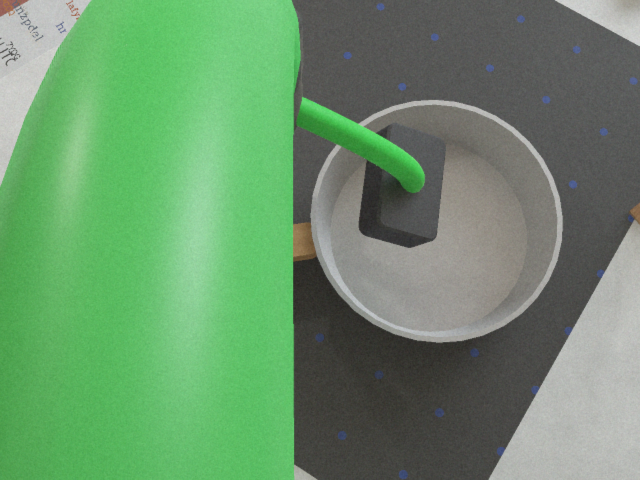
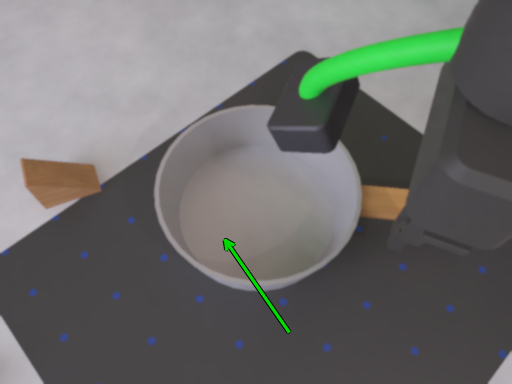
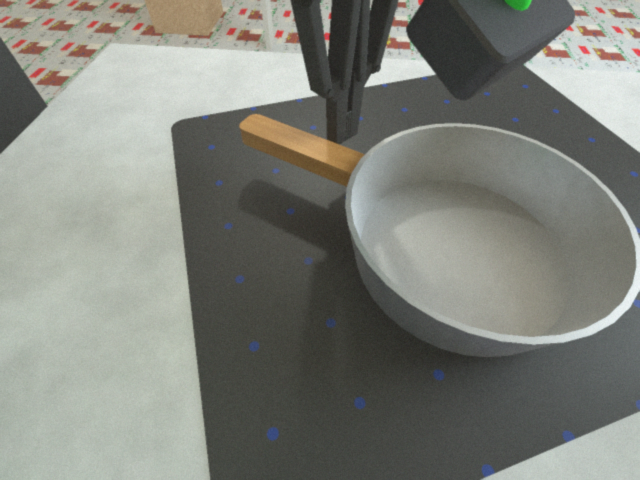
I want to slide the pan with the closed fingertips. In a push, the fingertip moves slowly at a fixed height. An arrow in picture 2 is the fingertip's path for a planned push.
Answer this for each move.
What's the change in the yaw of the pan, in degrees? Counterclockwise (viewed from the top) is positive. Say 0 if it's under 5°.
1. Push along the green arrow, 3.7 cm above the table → -24
